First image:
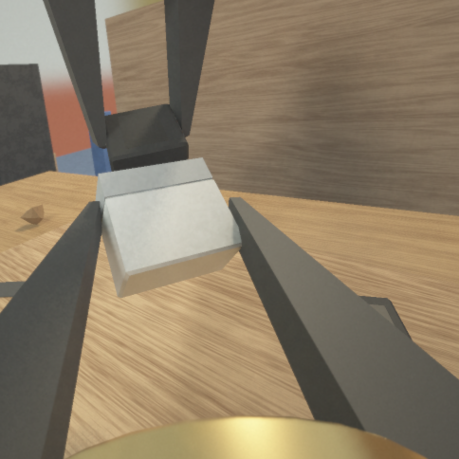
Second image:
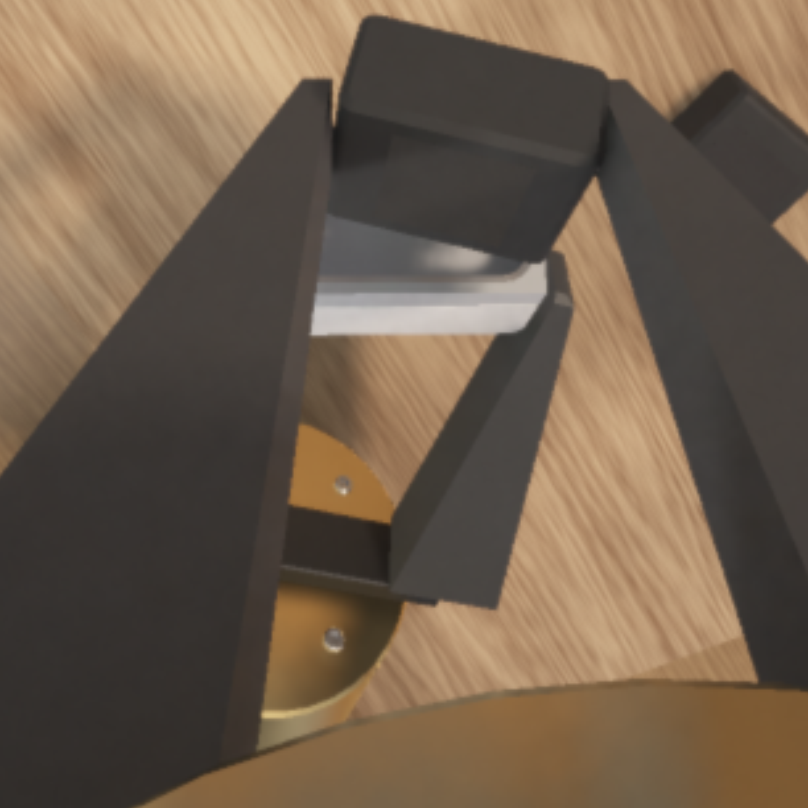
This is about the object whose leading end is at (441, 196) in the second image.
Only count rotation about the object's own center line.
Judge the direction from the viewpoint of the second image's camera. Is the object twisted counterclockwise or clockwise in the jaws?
Clockwise

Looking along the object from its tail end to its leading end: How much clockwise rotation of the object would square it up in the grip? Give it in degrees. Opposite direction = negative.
-11

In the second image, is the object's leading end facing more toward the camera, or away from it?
Away

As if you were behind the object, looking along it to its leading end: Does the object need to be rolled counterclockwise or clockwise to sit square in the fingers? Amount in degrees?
11 deg counterclockwise

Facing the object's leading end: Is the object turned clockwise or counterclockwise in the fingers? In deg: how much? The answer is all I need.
11 deg counterclockwise
